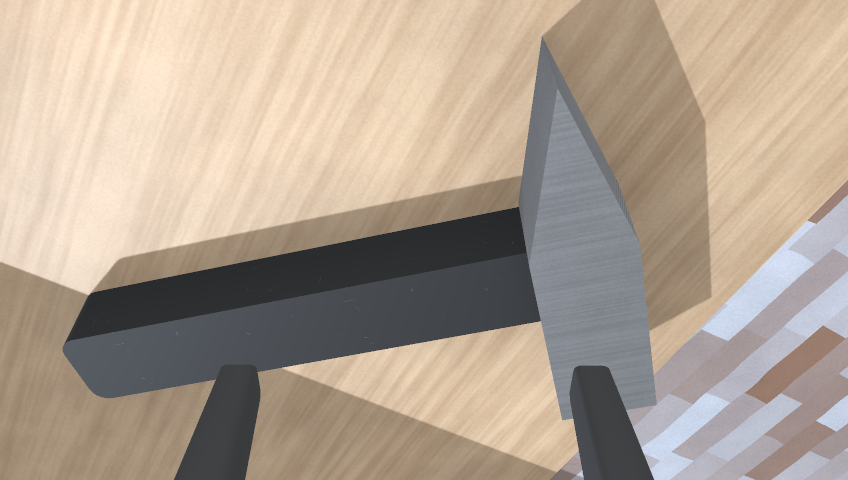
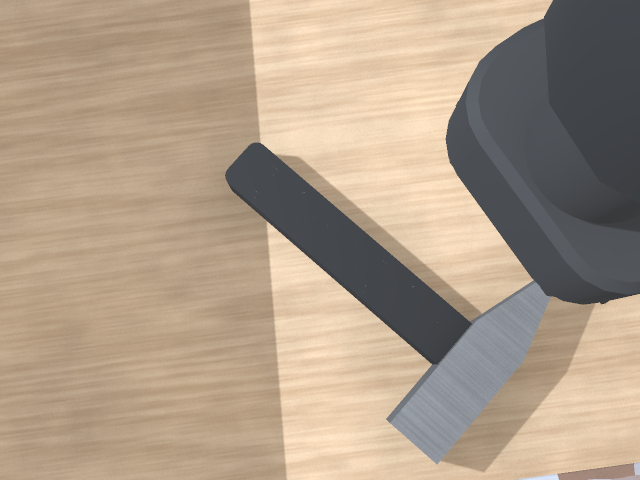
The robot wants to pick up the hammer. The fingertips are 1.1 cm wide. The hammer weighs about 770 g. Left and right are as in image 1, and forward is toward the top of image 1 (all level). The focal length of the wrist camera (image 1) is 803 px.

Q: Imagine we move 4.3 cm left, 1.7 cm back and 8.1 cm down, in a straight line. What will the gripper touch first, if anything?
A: Nothing

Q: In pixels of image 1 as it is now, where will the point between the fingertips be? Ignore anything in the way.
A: (267, 212)

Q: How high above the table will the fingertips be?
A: 1.7 cm

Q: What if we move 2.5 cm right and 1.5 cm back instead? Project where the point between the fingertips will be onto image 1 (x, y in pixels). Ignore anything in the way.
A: (536, 429)
